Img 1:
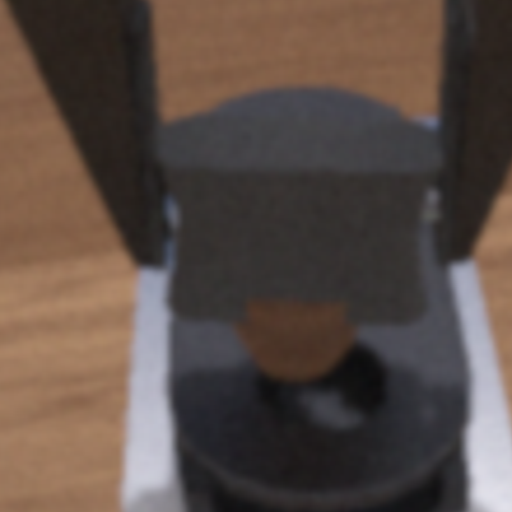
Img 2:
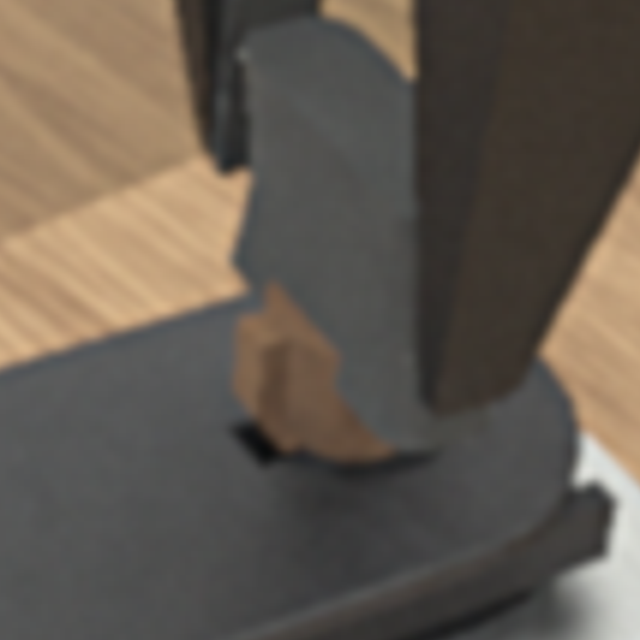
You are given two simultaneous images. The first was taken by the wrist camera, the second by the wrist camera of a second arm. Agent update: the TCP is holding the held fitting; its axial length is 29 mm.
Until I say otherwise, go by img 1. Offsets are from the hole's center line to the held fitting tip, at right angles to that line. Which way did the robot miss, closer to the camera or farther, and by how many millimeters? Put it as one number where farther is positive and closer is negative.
+2.6 mm
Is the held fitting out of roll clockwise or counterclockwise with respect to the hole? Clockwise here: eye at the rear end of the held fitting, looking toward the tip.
Clockwise
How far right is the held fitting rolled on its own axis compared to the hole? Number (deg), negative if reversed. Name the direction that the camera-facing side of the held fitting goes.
-3
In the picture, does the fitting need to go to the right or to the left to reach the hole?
It needs to go to the right.
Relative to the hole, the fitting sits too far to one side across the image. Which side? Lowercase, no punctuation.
left
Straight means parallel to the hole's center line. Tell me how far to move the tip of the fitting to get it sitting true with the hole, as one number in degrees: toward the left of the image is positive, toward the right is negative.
-2°
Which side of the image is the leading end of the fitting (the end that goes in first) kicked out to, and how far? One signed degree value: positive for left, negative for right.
2°
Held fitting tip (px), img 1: (295, 350)
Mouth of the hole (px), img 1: (323, 379)
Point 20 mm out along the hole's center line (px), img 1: (322, 244)
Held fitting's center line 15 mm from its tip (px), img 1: (297, 249)
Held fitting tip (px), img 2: (349, 420)
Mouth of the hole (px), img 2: (355, 410)
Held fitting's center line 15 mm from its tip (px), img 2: (363, 267)
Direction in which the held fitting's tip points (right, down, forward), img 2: [-0.07, 0.87, 0.48]
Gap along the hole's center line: 2.3 mm
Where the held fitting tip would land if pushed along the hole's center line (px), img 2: (347, 442)
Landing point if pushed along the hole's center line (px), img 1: (295, 364)
